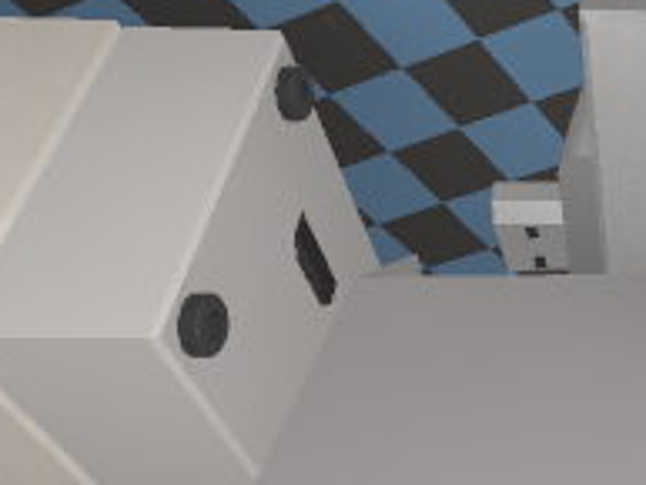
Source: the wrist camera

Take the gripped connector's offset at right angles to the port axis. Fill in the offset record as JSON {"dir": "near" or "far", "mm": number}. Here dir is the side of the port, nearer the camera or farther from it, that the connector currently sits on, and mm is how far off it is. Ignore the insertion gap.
{"dir": "near", "mm": 17}
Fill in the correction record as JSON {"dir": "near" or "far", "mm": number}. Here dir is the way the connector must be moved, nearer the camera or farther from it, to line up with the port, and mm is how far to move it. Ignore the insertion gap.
{"dir": "far", "mm": 17}
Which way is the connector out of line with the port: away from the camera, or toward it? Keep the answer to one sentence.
It is out of line toward the camera.
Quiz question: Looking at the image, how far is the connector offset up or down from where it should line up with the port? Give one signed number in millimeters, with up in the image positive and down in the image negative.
+5 mm
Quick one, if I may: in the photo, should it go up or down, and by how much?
Down, 5 mm
